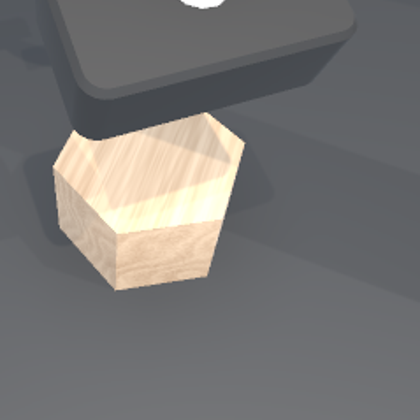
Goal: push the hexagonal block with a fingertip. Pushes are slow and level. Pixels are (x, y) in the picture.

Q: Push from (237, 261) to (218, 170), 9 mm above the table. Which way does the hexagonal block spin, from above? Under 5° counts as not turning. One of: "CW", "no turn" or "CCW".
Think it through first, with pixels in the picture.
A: In the picture, it goes mostly up.
The center of mass is at (148, 186). Projected to the push's height, it's at (146, 203).
The push's line passes right of the center of mass.
Pushing up, right of the center of mass, turns it counterclockwise.
Answer: CCW
